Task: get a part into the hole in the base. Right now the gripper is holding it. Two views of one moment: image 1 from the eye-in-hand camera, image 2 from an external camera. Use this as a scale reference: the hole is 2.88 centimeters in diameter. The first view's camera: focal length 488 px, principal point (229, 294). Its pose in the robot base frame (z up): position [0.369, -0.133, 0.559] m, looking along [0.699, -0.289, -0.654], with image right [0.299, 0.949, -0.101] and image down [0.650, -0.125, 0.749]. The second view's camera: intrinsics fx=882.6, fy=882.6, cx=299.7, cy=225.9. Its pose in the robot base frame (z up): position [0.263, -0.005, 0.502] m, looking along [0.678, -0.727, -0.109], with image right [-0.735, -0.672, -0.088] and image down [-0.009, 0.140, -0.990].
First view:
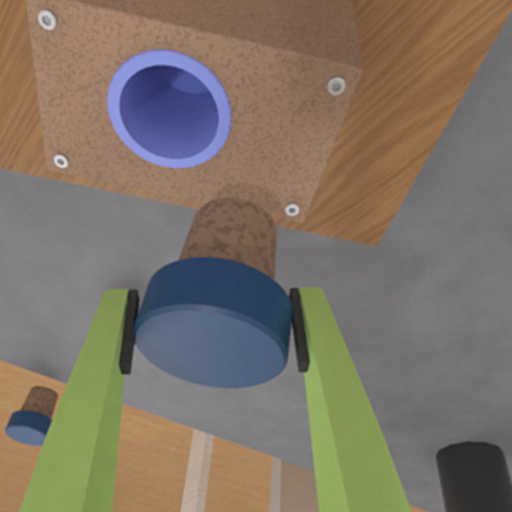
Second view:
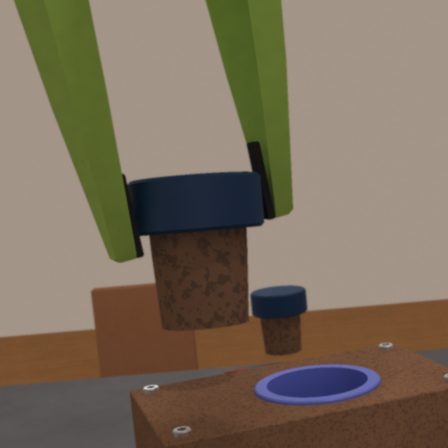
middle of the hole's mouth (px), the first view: (169, 115)
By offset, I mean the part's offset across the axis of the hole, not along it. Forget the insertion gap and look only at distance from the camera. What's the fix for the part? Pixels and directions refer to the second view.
Move it toward the camera.
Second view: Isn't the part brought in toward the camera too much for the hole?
No
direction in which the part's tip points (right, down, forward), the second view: [0.08, 1.00, 0.01]
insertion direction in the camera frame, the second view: [0.09, 0.99, 0.11]
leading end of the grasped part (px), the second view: (205, 324)
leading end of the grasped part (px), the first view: (234, 229)
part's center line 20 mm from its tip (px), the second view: (200, 256)
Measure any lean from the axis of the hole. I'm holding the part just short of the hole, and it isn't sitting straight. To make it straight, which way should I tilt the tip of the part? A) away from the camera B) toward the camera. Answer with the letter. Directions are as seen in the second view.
A
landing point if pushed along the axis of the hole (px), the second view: (211, 378)
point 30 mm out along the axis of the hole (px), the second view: (307, 277)
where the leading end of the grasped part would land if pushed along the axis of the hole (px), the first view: (239, 195)
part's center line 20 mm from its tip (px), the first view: (224, 281)
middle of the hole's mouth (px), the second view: (317, 381)
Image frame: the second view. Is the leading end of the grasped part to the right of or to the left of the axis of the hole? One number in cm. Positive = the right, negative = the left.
-3.0
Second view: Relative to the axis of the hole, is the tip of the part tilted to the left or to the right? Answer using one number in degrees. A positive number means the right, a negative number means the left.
-1
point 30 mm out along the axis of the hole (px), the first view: (146, 177)
